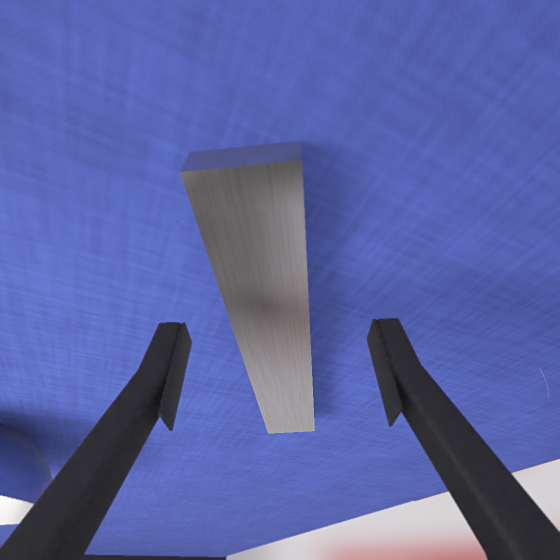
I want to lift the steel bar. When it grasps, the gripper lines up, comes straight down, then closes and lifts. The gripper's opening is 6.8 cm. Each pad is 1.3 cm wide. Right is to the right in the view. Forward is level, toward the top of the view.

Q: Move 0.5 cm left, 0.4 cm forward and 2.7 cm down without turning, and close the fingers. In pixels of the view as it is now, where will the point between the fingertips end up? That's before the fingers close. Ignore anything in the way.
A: (265, 273)

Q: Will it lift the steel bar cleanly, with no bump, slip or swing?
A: No.
